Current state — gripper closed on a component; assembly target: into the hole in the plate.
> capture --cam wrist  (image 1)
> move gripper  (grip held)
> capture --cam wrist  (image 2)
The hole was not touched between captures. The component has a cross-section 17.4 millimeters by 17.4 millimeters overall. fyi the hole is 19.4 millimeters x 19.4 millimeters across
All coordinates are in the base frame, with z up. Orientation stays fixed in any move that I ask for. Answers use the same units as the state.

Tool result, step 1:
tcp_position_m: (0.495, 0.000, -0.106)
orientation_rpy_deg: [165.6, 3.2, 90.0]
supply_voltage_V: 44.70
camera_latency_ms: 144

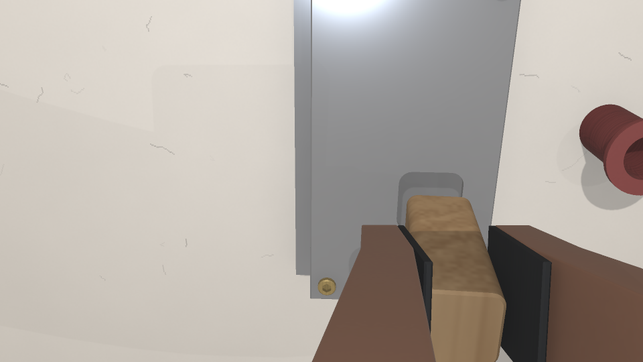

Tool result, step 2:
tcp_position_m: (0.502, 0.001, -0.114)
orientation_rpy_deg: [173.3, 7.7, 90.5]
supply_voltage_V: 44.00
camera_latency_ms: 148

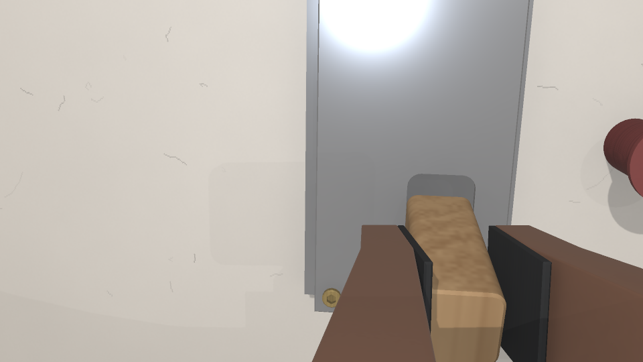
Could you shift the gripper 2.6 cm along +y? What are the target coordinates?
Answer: (0.502, 0.027, -0.114)
